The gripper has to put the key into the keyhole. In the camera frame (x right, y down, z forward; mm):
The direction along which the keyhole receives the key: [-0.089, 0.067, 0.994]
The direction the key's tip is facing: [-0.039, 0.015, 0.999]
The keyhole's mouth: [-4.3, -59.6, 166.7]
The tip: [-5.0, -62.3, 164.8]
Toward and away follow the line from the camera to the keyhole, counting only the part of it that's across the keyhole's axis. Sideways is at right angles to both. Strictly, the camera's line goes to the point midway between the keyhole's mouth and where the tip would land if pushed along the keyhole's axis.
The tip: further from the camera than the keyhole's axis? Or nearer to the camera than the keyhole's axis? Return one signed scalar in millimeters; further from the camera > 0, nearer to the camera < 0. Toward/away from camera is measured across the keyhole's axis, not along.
+2
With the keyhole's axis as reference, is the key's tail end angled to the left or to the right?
left
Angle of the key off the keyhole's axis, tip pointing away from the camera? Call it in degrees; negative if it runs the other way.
+3
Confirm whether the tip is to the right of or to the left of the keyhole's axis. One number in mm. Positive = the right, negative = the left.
-1
